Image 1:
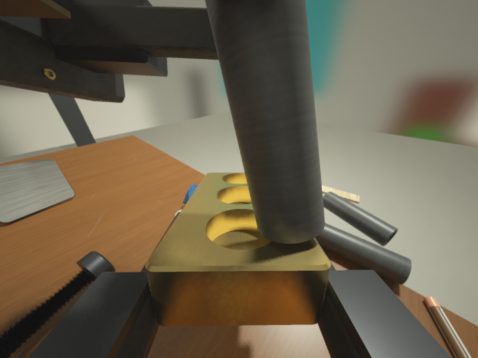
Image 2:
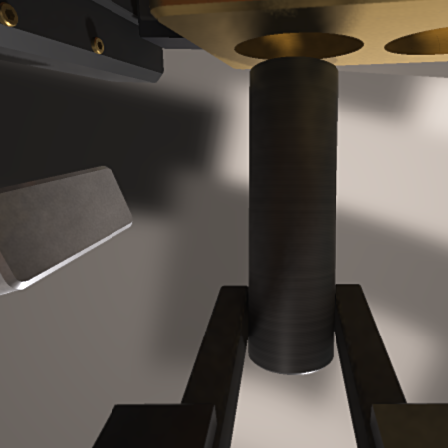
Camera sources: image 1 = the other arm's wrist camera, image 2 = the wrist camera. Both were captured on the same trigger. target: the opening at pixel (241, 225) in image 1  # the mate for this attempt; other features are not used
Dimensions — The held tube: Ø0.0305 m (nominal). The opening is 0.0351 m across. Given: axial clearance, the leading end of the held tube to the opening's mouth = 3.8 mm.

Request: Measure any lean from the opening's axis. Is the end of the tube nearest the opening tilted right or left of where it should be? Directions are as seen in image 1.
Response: right

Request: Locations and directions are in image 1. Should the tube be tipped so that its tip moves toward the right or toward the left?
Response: Its tip should move toward the left.

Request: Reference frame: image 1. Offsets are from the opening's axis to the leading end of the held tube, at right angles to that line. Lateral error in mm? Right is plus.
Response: 22.4 mm

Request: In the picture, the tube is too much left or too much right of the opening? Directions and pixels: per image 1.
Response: Too much right

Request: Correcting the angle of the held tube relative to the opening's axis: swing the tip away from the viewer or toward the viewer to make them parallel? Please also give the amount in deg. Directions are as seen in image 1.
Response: 3° toward

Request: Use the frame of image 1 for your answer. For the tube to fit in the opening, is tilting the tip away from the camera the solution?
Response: No
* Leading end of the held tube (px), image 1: (288, 221)
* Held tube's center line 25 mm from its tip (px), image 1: (280, 171)
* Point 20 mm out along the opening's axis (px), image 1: (241, 187)
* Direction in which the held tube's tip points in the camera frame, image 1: [0.23, 0.93, 0.29]
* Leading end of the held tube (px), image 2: (293, 75)
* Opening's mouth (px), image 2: (298, 48)
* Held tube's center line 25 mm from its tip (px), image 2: (293, 149)
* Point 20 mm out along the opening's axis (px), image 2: (298, 124)
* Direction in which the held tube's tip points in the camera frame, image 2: [0.01, -1.00, -0.06]
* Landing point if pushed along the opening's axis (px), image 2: (293, 62)
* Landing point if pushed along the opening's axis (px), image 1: (288, 228)
